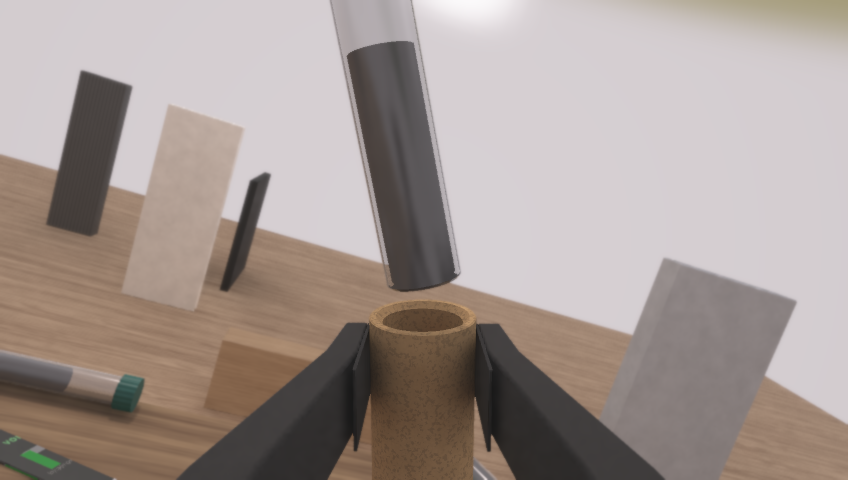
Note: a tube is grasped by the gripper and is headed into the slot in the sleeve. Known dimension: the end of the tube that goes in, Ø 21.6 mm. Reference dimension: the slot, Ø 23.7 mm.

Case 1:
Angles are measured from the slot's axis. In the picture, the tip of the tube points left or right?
right
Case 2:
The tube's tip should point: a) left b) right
a
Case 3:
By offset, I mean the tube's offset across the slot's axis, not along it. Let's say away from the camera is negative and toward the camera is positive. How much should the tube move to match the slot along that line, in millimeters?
-2.5 mm
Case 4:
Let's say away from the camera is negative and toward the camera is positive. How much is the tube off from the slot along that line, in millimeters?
+2.5 mm
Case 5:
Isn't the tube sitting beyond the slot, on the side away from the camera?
No
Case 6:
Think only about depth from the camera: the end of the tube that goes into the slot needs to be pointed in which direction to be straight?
Away from the camera
